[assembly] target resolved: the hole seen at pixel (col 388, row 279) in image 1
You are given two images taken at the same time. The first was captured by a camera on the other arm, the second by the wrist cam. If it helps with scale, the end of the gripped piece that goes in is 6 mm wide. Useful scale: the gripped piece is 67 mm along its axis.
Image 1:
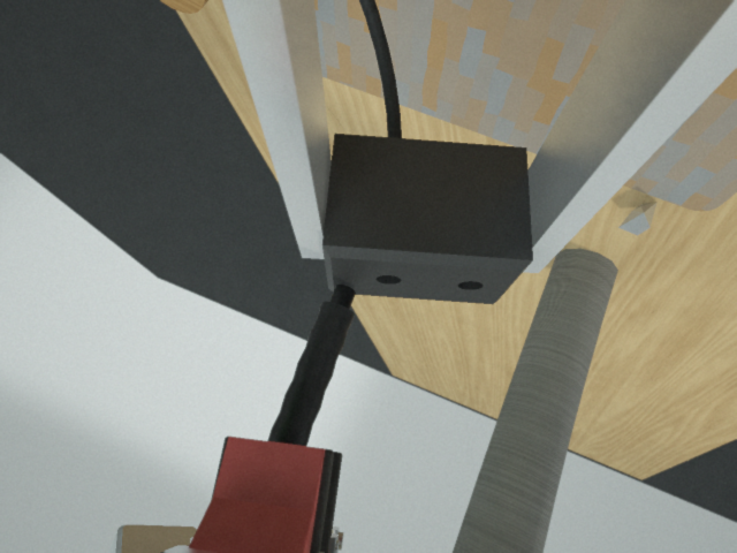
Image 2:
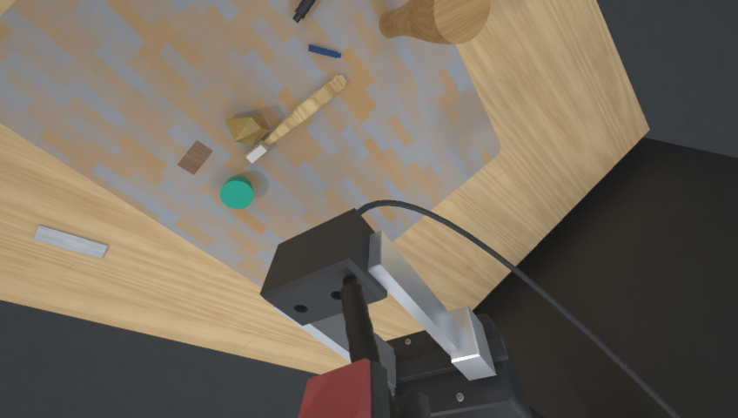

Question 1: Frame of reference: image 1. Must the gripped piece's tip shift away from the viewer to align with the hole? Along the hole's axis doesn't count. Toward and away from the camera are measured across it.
No
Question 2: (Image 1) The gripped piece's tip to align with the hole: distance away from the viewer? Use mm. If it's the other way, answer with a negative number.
-7.5
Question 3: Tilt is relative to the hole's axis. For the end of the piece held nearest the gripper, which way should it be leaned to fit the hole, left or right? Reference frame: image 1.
right
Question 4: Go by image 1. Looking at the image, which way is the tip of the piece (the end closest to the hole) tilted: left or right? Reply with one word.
right
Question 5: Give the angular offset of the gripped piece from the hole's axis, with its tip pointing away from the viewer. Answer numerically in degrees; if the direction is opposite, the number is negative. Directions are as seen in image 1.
2
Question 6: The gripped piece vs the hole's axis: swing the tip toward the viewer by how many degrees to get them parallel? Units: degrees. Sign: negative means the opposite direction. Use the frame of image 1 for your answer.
2
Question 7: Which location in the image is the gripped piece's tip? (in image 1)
(345,289)
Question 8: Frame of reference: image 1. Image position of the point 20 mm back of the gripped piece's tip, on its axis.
(320,355)
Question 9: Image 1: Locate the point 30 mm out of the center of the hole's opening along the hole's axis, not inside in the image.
(382,394)
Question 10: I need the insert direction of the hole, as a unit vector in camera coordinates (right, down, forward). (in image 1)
[0.06, -0.93, 0.36]
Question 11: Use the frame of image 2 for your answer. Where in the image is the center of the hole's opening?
(338,295)
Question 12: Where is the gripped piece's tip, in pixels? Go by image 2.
(349,280)
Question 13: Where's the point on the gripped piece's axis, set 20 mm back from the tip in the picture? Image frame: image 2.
(357,320)
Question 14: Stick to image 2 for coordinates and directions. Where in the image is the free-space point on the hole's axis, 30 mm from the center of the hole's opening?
(328,364)
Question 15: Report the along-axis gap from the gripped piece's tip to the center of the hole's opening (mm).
0.9 mm
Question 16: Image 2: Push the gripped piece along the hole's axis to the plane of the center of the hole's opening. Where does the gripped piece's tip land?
(349,278)
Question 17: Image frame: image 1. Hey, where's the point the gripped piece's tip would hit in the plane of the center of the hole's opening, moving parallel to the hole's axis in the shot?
(346,286)
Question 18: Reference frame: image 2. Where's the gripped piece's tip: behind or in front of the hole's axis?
In front
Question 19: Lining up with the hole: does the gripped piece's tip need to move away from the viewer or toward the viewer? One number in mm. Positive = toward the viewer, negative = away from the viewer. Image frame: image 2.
-13.1
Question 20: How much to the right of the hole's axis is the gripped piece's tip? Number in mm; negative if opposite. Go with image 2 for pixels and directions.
4.1
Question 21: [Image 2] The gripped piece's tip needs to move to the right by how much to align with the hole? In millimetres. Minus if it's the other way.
-4.1
